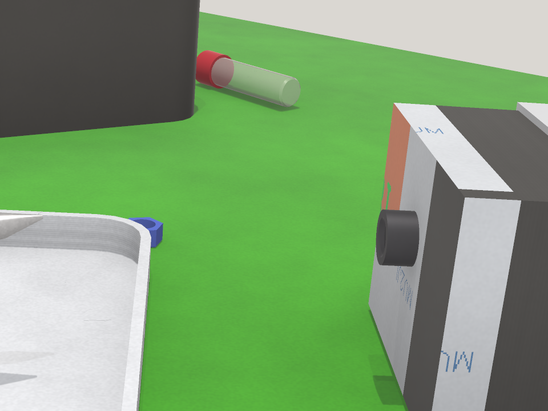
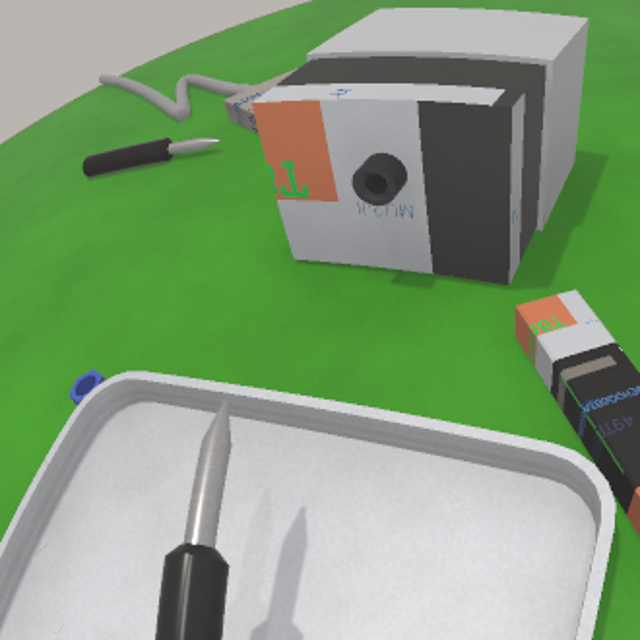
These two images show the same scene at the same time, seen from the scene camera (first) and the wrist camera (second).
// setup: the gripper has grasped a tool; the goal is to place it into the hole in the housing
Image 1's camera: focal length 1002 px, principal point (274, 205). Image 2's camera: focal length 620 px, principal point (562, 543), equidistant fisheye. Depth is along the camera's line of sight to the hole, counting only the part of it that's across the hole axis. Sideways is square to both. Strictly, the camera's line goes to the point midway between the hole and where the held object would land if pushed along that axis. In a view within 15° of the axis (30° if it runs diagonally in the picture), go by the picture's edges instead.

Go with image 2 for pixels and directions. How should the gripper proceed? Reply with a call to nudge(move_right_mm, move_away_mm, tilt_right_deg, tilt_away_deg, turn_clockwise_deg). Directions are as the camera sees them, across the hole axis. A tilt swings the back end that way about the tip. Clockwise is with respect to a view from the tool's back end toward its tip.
nudge(-0.9, 3.3, -17, 0, 0)
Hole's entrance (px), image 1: (381, 237)
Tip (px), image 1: (42, 216)
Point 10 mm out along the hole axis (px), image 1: (332, 234)
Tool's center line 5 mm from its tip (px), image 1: (16, 222)
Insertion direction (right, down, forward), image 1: [0.99, 0.05, 0.10]
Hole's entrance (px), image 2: (373, 186)
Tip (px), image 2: (225, 401)
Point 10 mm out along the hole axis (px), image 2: (354, 209)
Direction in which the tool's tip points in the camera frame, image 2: [0.00, -0.97, 0.26]
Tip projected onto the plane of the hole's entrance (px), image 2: (384, 180)
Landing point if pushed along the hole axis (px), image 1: (385, 233)
